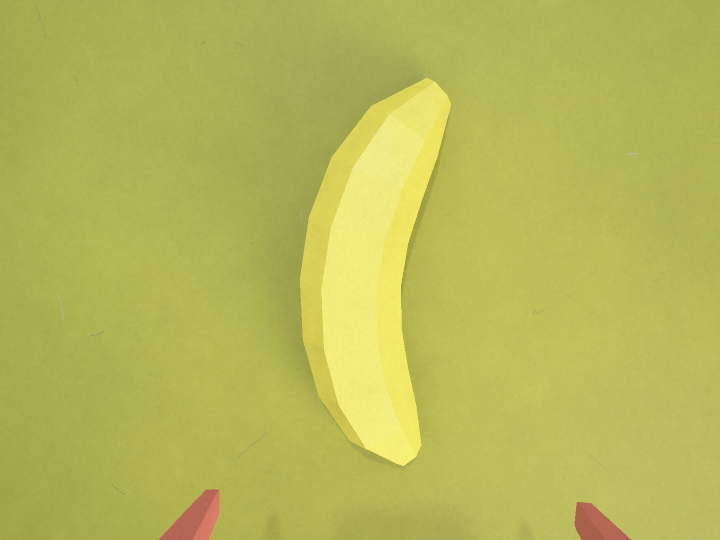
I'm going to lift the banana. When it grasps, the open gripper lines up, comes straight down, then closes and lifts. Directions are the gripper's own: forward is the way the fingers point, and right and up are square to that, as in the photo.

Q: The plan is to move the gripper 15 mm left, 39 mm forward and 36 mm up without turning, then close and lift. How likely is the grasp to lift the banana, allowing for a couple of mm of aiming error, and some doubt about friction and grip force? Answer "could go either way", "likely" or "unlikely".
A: unlikely

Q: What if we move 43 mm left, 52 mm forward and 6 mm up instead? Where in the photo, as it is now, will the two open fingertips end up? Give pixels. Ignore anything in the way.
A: [133, 392] and [391, 400]

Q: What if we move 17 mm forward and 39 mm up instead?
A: [234, 328] and [565, 339]

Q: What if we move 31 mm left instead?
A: [93, 496] and [447, 509]
